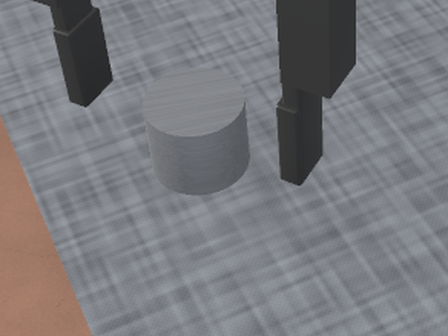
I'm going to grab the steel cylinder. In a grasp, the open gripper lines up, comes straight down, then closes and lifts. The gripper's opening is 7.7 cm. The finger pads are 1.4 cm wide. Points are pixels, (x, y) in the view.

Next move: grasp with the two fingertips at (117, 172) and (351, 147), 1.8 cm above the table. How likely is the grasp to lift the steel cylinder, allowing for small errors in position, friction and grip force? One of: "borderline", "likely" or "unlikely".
unlikely
